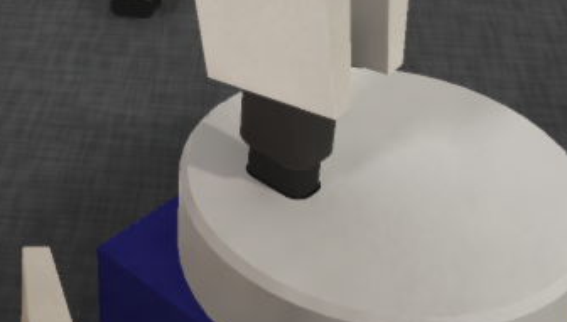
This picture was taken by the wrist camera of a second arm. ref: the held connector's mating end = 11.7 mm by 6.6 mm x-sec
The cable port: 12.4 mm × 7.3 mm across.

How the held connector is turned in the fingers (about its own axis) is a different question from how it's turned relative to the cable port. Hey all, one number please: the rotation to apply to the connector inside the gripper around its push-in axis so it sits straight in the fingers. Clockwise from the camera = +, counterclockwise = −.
-5°
